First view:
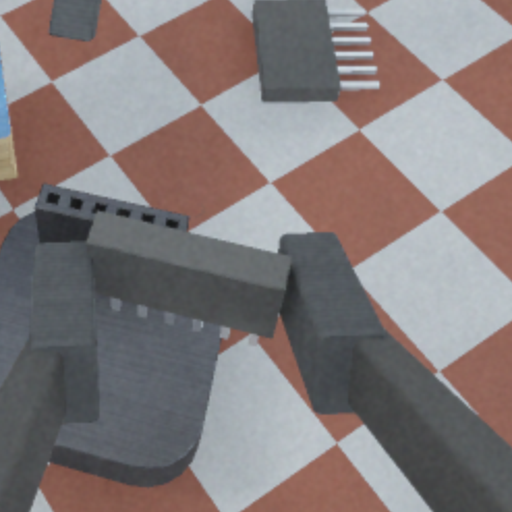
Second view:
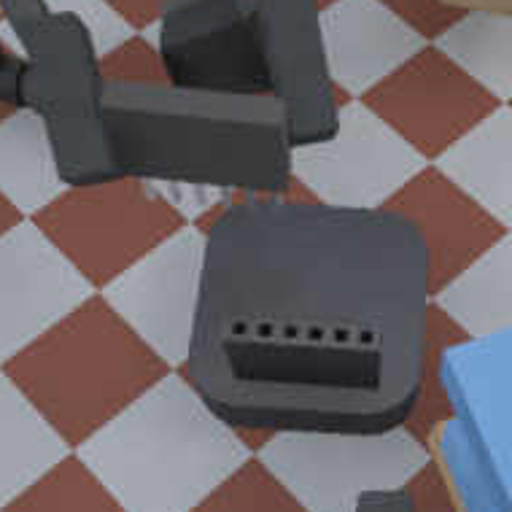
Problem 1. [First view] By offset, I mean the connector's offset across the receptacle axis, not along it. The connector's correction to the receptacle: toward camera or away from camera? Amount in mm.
Away from camera, 27.1 mm.
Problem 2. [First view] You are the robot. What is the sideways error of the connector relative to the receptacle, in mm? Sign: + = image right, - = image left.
+14.9 mm
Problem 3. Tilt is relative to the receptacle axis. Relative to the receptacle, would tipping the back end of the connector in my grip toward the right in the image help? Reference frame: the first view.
Yes
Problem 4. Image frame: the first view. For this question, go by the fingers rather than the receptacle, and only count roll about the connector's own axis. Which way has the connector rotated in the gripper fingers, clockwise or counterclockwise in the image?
Clockwise
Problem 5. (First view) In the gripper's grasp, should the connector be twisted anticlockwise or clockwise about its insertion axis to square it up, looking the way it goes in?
Anticlockwise
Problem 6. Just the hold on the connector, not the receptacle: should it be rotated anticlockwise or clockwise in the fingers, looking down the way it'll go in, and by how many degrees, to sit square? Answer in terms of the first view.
Anticlockwise, 19°
